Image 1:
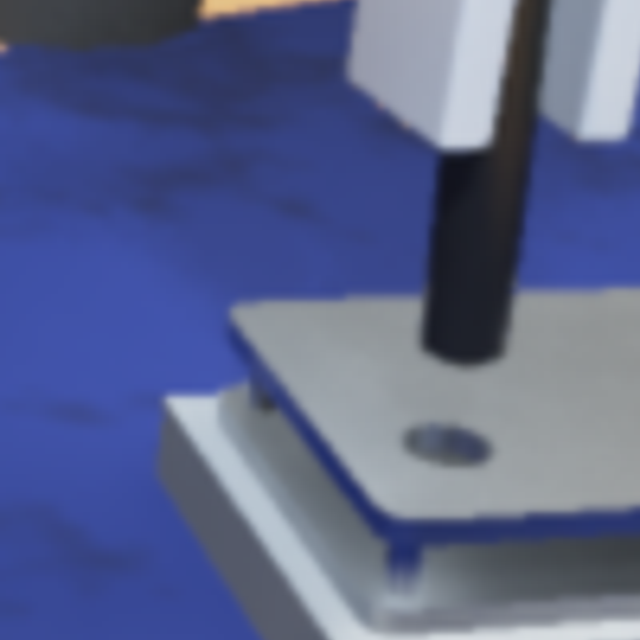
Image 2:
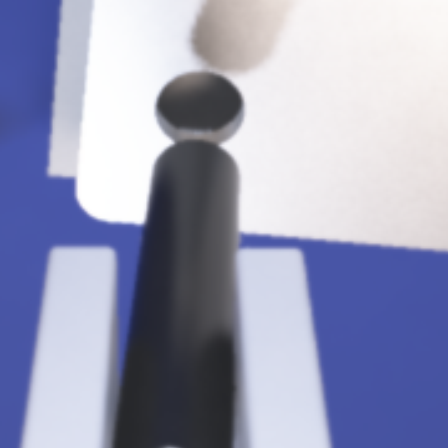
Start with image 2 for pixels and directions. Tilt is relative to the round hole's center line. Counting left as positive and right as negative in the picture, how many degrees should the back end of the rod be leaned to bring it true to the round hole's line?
-4°

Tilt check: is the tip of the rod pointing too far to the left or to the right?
right

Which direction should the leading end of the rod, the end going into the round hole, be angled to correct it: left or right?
left

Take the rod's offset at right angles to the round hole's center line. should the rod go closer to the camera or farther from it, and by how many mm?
closer to the camera, 1 mm

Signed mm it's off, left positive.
1 mm

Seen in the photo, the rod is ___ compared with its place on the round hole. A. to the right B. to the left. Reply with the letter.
B

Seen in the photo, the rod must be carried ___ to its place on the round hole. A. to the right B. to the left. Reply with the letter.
A
